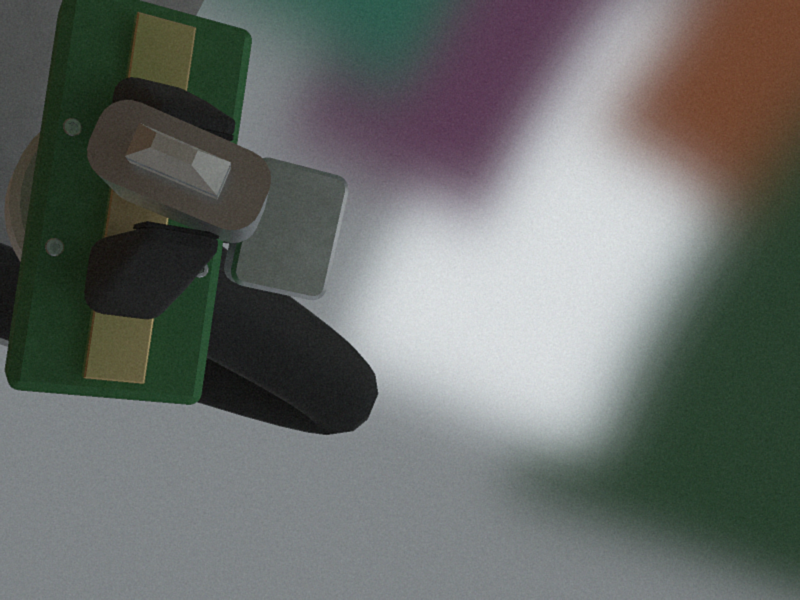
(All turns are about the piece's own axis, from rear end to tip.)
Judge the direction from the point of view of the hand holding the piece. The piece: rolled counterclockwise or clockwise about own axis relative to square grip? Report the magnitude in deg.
counterclockwise, 14°
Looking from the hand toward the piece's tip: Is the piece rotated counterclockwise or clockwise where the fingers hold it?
counterclockwise
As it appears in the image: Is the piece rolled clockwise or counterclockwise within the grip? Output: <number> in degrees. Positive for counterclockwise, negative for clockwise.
-14
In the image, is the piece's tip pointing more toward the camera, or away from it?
toward
